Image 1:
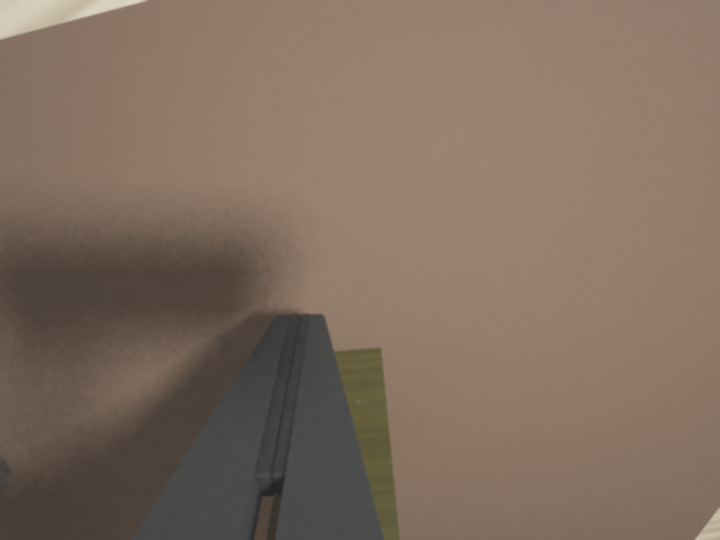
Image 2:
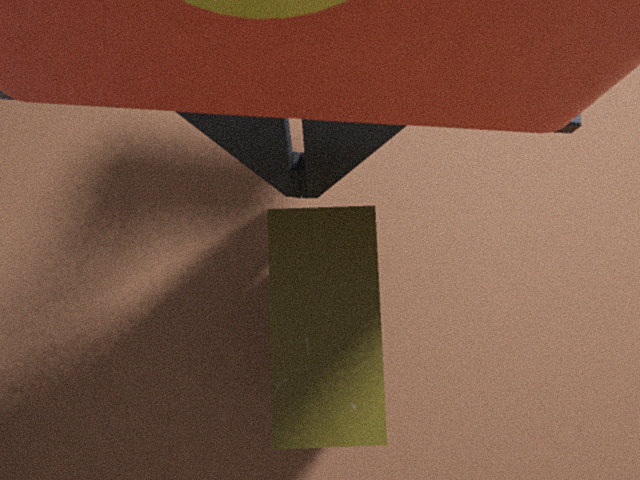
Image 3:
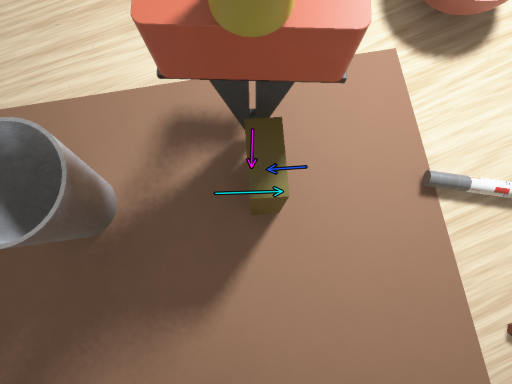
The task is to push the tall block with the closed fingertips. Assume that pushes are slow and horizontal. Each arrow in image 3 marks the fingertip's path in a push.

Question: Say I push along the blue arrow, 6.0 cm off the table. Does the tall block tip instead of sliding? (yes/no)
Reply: yes
